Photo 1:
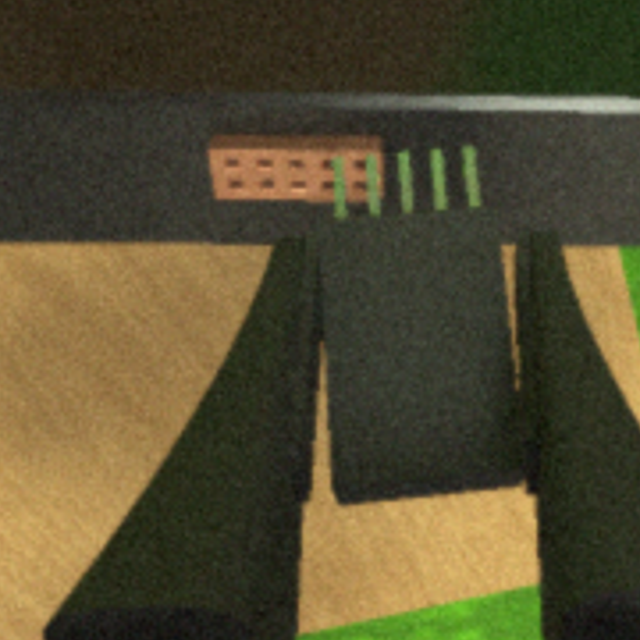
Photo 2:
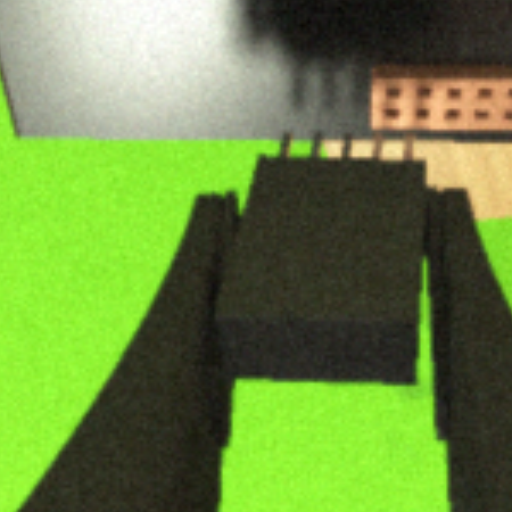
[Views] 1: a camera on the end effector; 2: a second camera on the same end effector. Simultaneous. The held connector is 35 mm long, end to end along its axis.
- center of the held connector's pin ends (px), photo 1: (404, 161)
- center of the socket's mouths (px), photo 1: (297, 175)
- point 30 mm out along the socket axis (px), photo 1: (274, 407)
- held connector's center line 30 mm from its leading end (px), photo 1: (426, 434)
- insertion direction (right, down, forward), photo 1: [-0.05, -0.73, 0.69]
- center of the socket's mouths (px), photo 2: (453, 104)
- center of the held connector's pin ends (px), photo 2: (349, 149)
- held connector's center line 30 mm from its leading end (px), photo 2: (323, 314)
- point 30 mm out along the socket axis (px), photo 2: (470, 325)
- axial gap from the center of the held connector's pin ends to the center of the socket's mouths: 2.5 mm
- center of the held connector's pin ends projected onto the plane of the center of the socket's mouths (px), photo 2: (349, 134)
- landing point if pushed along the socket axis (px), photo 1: (404, 144)
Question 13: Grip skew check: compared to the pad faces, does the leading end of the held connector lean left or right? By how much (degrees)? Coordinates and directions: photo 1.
left, 4°
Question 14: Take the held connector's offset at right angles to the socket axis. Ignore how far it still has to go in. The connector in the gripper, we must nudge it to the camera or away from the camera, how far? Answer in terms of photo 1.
Away from the camera, 6.1 mm.
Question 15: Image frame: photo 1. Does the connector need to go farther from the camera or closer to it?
Farther from the camera, by 6.1 mm.
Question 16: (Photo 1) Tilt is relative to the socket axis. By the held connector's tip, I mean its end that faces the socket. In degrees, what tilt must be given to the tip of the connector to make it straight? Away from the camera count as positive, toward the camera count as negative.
+17°
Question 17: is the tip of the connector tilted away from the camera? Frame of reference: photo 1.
no
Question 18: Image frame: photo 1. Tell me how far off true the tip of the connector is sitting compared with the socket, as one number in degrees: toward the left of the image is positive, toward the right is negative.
6°
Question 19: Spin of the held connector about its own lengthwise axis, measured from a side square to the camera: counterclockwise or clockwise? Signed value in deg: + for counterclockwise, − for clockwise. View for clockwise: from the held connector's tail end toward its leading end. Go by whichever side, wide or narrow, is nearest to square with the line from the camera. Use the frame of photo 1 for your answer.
0
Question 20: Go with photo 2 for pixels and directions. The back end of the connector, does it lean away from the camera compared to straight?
No
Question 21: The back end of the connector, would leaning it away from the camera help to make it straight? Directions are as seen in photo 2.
Yes
